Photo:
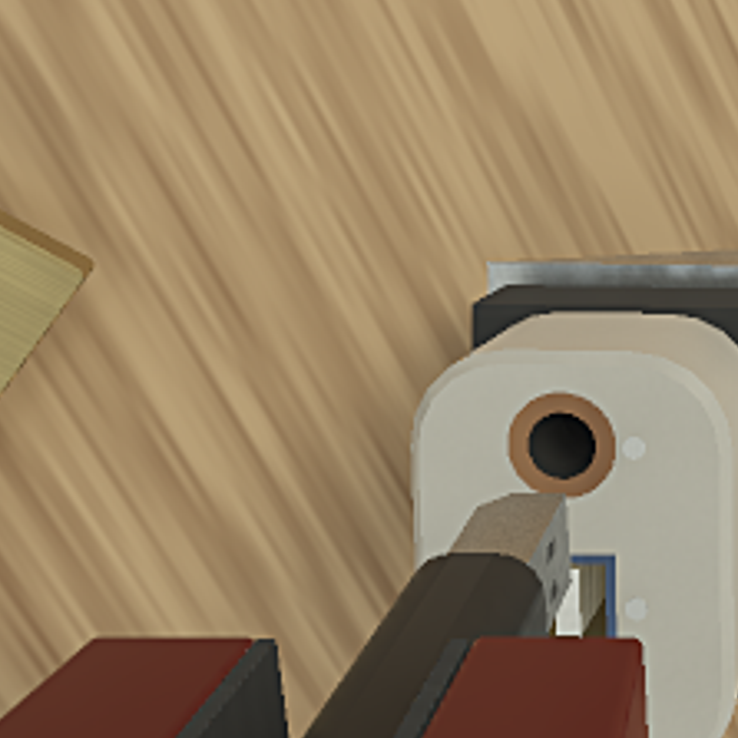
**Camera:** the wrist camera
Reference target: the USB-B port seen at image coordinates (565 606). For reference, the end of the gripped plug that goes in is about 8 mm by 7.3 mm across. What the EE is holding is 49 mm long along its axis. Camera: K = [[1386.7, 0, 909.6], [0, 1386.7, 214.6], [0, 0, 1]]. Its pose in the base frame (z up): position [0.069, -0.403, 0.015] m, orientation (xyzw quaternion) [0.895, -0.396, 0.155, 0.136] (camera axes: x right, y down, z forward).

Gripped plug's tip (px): (525, 536)
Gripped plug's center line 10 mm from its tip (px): (489, 599)
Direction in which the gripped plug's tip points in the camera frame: [0.00, -0.26, 0.97]
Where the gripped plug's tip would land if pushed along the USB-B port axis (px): (561, 493)
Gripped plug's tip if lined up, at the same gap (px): (530, 658)
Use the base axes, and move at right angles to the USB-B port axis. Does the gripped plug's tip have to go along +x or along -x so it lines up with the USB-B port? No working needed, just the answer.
-x
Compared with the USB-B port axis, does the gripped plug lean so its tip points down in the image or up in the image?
Up
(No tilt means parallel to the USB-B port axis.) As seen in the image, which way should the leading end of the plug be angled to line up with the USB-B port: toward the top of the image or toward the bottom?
bottom
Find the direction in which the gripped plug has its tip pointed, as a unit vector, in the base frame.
[0.36, -0.19, -0.92]
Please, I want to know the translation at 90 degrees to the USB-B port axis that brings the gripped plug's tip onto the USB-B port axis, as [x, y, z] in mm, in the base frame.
[-7.7, -7.3, 0.0]
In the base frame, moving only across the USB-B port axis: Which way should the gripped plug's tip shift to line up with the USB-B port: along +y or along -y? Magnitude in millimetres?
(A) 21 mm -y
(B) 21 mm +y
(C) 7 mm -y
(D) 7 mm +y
C
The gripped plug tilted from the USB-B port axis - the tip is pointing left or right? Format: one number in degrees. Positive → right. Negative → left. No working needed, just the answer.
-2
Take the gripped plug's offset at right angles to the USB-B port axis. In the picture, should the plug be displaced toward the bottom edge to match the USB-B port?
Yes
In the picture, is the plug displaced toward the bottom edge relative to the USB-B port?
No
